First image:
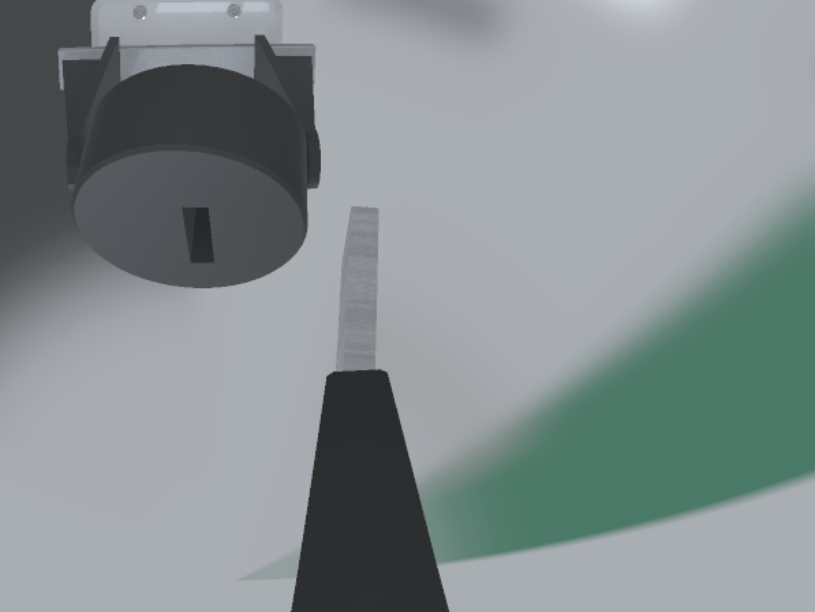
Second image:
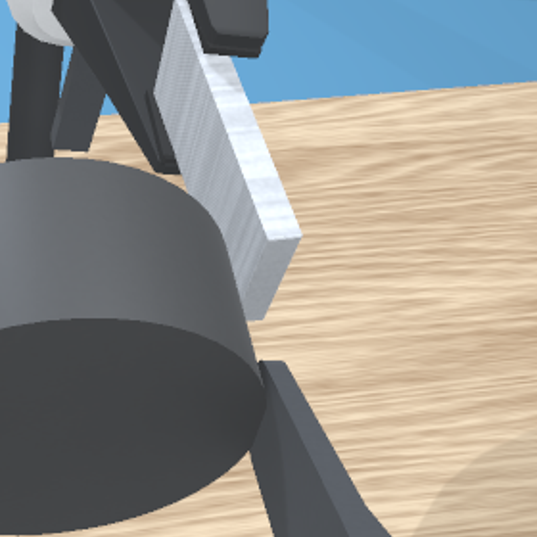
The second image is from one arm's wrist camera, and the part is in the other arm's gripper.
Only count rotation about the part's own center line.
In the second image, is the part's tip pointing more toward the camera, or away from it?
toward

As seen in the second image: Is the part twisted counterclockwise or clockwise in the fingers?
counterclockwise

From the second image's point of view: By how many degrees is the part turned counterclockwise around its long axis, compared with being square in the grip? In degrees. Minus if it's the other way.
7
